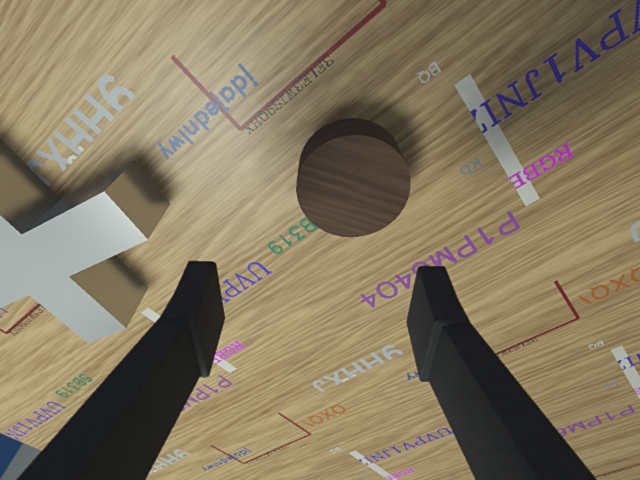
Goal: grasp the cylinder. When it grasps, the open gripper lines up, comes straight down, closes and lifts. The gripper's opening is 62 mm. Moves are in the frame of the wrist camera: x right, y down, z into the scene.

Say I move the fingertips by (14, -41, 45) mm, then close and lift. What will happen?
It's held firmly, and lifts cleanly.
